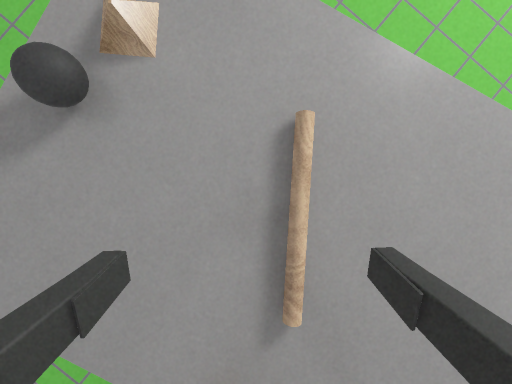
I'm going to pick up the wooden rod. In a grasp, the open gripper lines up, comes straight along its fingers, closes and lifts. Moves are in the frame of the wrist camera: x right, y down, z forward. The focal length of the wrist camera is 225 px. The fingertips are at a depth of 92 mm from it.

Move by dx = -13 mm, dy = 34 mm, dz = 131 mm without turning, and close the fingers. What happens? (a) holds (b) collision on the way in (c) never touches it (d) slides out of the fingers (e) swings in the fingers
b

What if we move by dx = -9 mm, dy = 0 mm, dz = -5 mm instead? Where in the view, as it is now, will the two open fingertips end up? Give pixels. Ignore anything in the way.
[99, 269] and [353, 265]

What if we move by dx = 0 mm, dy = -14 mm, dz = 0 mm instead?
[128, 230] and [368, 227]
